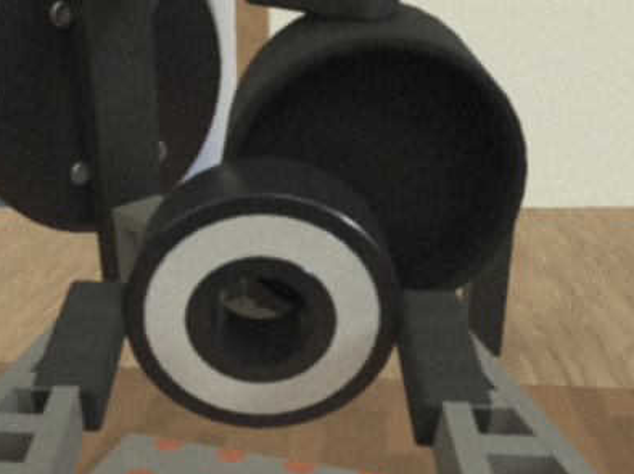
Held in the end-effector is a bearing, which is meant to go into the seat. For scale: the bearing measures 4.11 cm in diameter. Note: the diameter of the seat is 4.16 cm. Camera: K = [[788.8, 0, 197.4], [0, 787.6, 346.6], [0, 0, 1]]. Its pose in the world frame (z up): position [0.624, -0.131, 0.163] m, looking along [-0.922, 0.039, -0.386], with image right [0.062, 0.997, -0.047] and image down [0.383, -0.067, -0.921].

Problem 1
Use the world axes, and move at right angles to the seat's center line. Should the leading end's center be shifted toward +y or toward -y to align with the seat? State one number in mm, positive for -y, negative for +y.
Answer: -16.0
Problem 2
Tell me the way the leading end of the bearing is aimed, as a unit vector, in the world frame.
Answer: [-0.97, 0.15, 0.19]
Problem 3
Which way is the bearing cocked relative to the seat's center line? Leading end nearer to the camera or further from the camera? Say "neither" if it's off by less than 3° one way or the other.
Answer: neither
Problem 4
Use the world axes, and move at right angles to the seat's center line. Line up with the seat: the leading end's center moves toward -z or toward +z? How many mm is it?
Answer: 13.8 mm +z
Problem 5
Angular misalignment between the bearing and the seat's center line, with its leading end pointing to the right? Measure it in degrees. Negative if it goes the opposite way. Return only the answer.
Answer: 0
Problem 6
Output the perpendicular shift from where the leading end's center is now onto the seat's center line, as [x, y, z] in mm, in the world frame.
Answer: [5.2, 16.0, 13.8]
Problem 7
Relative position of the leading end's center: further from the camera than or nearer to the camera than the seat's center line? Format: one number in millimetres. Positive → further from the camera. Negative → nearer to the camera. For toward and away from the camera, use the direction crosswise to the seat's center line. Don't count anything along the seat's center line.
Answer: 12.5
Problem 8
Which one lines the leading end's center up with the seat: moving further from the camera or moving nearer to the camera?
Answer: nearer
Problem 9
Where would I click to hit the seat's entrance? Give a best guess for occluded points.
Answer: (369, 193)
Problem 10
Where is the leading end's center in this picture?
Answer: (260, 277)
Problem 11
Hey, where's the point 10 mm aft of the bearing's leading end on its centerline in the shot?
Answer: (260, 309)
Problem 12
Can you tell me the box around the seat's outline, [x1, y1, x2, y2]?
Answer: [233, 52, 512, 310]
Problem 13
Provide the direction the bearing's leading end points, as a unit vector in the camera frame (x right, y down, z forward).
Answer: [0.08, -0.56, 0.83]
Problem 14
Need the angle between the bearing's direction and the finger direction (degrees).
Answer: 3
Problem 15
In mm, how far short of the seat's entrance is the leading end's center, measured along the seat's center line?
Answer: 0.3 mm
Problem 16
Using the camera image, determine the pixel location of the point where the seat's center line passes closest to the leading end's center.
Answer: (369, 194)
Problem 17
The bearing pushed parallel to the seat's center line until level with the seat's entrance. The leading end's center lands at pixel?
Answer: (260, 276)
